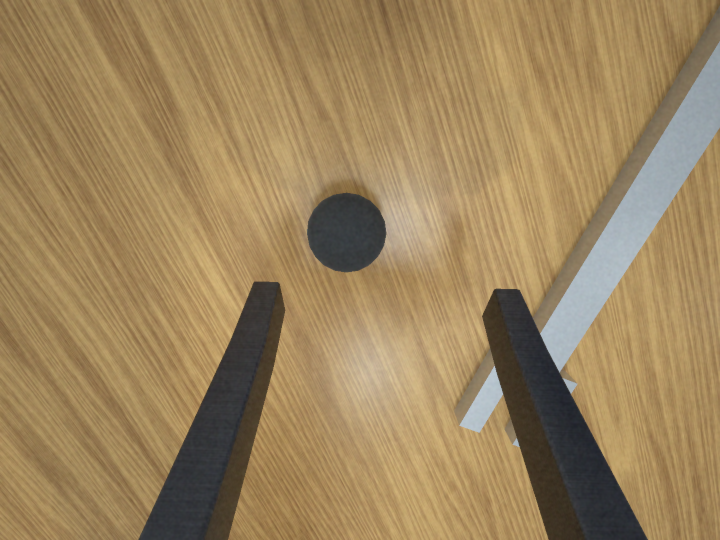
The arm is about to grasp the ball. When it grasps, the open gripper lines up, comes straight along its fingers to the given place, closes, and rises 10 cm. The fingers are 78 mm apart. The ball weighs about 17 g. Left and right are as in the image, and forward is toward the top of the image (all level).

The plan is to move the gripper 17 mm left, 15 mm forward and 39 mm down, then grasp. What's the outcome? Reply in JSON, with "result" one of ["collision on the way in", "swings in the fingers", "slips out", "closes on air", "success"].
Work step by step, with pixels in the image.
Open fingertips: (262, 237) and (427, 242)
Their height above the table: 23 mm
Way in: clear.
The fingers overlap it by 14 mm from their tips.
Width at the pads: 35 mm
Once gripped, the pads press on it about 15° from head-on.
Weight: about 17 g
Center of mass: (346, 232)
The pads can hold that.
Answer: {"result": "success"}
